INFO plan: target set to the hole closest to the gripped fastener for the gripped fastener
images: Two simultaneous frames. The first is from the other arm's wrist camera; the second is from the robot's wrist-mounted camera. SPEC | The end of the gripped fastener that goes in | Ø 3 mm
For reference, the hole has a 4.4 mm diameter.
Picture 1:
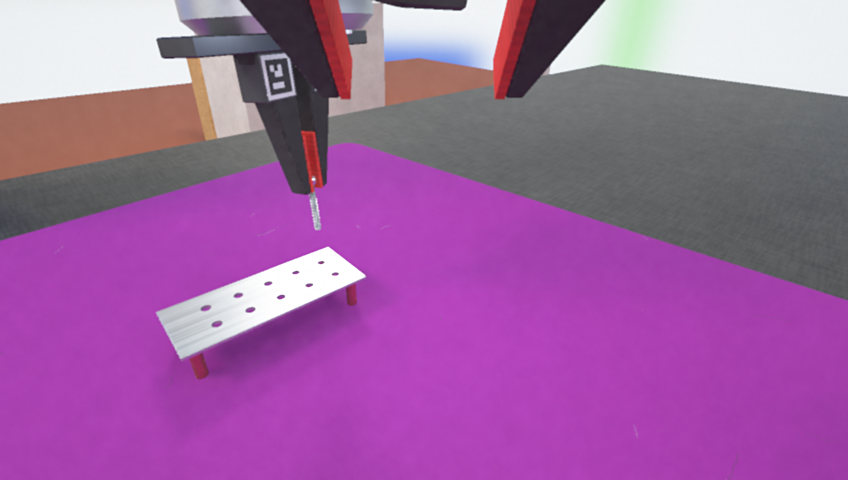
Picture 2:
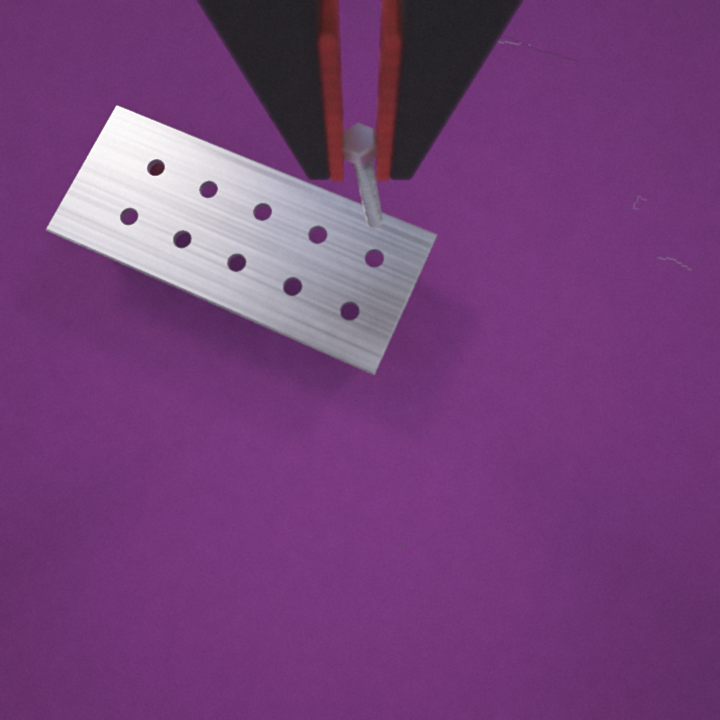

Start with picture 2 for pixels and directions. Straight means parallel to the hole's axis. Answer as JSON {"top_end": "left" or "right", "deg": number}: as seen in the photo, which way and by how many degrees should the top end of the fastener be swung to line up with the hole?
{"top_end": "right", "deg": 4.1}

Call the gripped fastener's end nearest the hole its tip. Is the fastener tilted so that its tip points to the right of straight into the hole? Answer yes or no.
yes

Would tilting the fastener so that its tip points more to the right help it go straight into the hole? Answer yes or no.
no
